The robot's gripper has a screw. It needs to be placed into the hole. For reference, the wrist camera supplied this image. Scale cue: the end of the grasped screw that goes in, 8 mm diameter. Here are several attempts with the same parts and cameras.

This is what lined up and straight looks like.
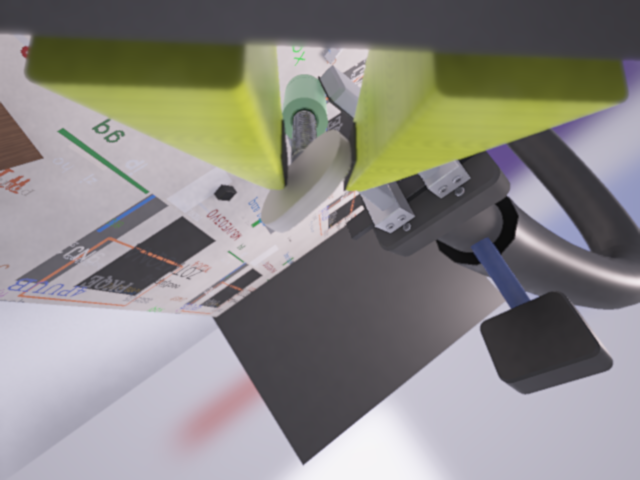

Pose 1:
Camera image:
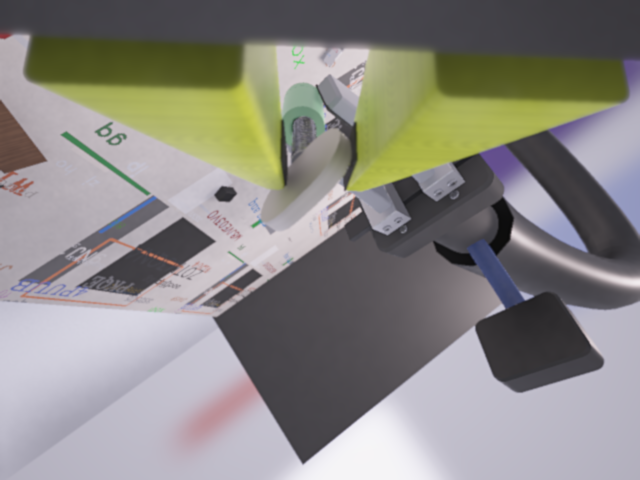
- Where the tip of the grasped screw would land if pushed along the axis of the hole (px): [304, 123]
